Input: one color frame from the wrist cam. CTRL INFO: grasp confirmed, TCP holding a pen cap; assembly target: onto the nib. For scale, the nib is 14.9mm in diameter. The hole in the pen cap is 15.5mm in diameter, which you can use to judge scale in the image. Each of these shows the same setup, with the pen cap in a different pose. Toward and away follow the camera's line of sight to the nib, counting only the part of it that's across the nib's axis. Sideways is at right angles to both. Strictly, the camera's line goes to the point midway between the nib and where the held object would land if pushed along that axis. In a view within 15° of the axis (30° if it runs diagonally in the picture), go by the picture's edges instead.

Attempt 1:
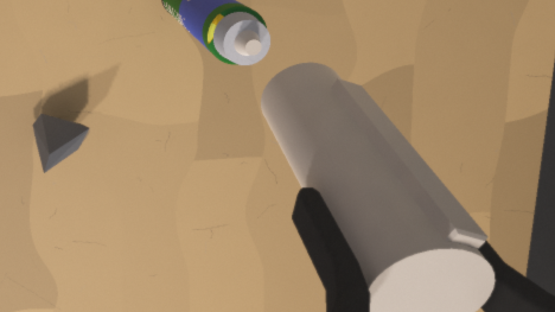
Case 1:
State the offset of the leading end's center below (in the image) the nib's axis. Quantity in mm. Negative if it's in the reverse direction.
4.2
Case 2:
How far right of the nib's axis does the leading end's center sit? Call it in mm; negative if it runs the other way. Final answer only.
1.4
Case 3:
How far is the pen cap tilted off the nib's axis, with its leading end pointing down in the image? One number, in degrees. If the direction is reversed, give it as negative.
-14
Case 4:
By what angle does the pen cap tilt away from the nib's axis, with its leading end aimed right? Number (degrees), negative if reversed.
0

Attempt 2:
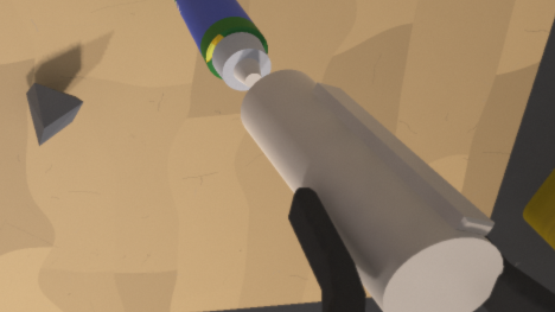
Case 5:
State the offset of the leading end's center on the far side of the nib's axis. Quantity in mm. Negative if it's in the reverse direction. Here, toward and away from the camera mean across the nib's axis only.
-7.0
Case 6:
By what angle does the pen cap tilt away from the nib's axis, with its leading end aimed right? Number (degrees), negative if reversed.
-6

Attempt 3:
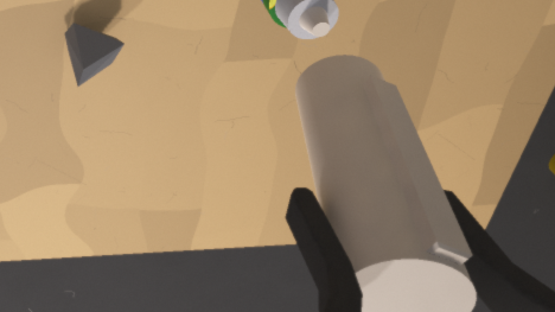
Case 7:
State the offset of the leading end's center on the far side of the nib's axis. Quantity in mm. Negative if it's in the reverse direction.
-4.6
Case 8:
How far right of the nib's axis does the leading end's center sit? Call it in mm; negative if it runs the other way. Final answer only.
-4.2
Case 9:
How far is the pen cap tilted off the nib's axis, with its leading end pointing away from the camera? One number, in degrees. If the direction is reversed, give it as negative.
8
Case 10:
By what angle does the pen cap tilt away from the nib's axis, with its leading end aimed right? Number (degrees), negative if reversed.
9

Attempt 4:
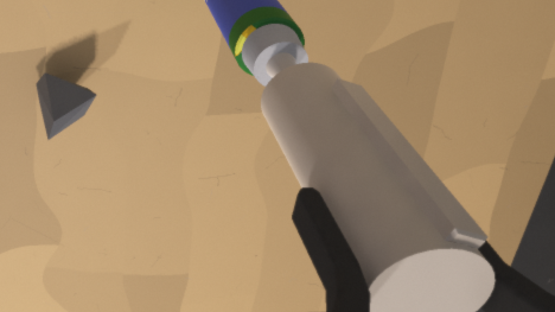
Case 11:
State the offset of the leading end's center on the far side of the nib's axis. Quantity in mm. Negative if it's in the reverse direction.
0.0
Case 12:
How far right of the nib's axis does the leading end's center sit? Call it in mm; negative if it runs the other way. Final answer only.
0.0
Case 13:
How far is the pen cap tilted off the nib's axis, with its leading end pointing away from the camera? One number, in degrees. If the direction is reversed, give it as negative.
0
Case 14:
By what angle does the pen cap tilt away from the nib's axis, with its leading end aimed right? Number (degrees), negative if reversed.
0

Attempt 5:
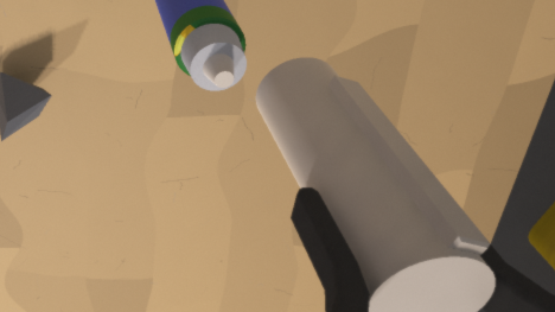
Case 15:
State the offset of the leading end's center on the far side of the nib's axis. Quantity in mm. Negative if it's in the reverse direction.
9.2
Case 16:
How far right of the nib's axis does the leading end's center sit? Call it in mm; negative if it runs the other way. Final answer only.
12.7
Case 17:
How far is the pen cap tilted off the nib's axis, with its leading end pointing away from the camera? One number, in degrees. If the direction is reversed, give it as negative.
-4
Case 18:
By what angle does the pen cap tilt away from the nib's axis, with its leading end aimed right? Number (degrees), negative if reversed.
0
